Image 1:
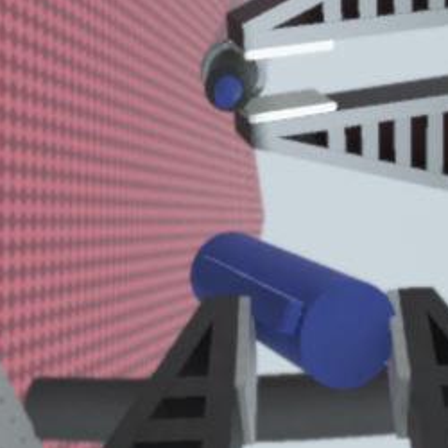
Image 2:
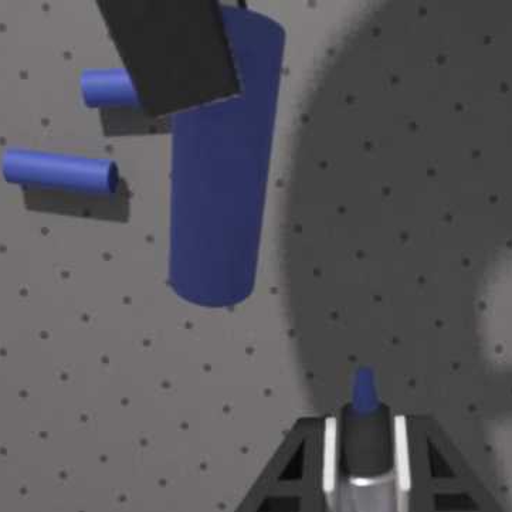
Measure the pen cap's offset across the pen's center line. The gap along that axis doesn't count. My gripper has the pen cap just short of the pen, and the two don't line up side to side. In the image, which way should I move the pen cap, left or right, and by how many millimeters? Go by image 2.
Right, 25.6 mm

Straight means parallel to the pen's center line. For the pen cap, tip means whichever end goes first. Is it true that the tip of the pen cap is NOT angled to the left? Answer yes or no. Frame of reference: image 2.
no

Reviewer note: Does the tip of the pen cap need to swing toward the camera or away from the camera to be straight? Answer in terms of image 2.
The tip needs to swing 29.3° toward the camera.

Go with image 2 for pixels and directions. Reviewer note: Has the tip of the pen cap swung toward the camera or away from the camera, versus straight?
The tip has swung 29.3° away from the camera.
